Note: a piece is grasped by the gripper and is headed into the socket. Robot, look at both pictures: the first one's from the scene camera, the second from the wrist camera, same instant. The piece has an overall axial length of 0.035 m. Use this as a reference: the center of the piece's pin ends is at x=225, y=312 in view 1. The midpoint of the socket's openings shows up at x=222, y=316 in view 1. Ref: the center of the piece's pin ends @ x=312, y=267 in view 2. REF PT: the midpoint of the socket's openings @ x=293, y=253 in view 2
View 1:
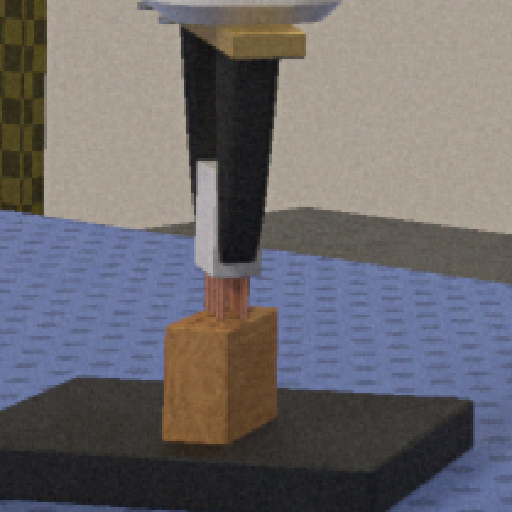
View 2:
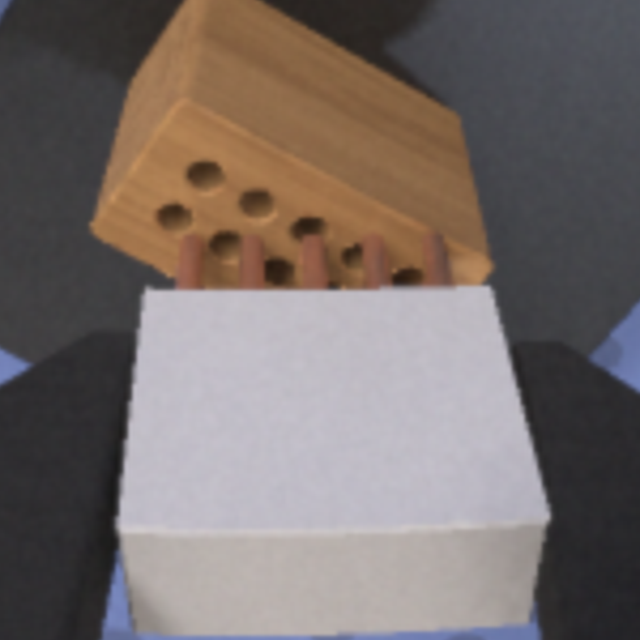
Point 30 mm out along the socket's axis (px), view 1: x=225, y=192
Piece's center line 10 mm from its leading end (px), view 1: x=227, y=271
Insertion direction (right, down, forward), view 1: [-0.03, 1.00, 0.03]
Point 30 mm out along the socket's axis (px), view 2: x=290, y=506
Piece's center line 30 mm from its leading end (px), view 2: x=329, y=527
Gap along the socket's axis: 0.6 mm
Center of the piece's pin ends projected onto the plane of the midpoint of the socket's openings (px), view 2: x=312, y=263
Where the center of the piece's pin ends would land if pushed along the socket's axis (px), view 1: x=225, y=315
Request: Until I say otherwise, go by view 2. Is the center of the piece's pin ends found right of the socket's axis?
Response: Yes
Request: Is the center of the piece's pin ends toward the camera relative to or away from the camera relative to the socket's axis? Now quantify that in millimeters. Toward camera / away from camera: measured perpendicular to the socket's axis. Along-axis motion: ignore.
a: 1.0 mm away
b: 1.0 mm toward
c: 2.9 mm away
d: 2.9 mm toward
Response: a
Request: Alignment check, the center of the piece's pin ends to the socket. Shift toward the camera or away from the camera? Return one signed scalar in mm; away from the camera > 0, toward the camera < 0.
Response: -1.0
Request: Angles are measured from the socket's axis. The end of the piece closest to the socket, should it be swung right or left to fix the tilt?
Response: It should be swung right.
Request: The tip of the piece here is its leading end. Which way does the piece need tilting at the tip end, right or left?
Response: Right
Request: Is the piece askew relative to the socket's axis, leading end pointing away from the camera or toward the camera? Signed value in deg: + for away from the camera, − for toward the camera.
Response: -1
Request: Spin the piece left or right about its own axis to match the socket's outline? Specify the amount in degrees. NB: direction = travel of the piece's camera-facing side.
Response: Right, 32°
